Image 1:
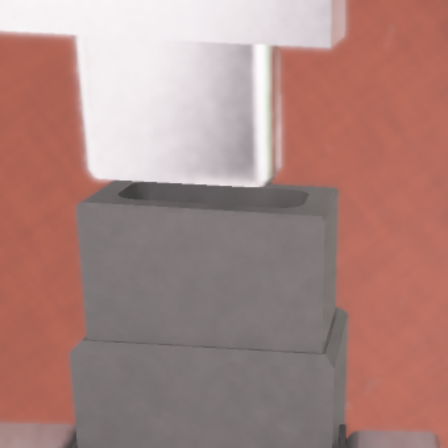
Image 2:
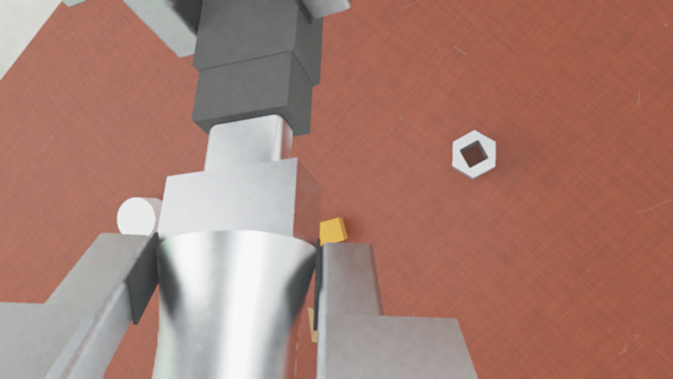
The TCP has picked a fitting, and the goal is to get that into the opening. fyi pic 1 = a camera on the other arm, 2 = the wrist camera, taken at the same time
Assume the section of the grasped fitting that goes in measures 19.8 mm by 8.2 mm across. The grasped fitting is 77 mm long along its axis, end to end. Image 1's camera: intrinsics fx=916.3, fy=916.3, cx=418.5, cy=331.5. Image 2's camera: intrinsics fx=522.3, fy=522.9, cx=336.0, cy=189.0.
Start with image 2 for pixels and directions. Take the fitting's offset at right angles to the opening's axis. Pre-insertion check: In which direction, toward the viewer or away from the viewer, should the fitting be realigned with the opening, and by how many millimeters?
Away from the viewer, 4.4 mm

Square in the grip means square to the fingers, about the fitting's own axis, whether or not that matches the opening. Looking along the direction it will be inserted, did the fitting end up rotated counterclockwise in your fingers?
Yes
